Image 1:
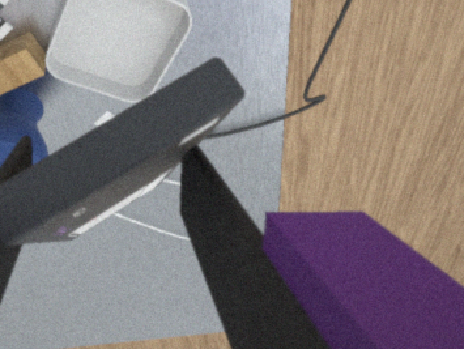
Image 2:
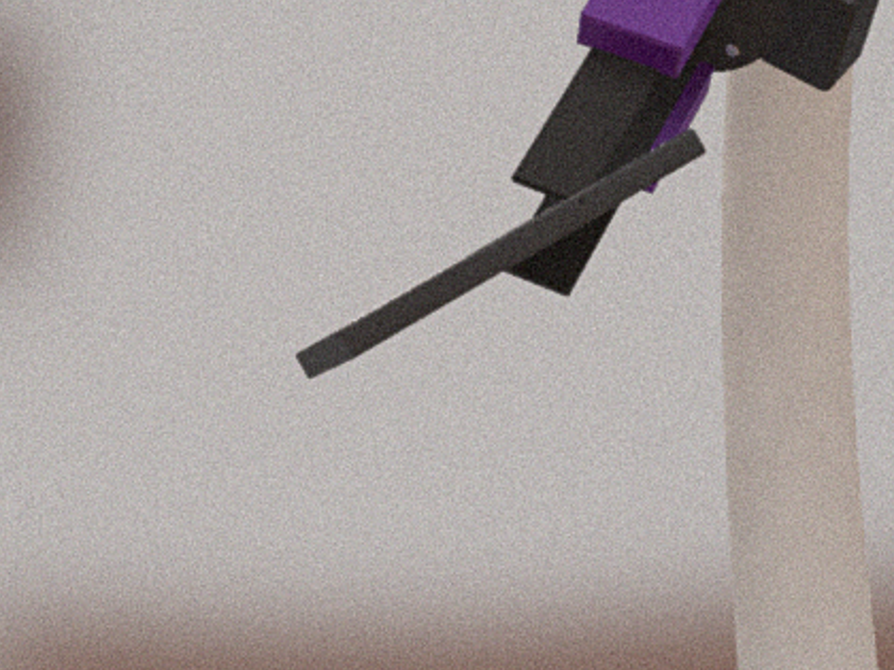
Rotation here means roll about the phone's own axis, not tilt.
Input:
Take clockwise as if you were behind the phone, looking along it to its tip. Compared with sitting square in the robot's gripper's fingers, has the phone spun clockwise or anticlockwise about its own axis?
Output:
anticlockwise
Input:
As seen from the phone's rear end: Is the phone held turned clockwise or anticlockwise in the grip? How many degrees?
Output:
anticlockwise, 32°
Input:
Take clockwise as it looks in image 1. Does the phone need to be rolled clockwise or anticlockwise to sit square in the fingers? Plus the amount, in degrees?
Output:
clockwise, 32°
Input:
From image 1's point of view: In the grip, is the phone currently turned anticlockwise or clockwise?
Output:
anticlockwise
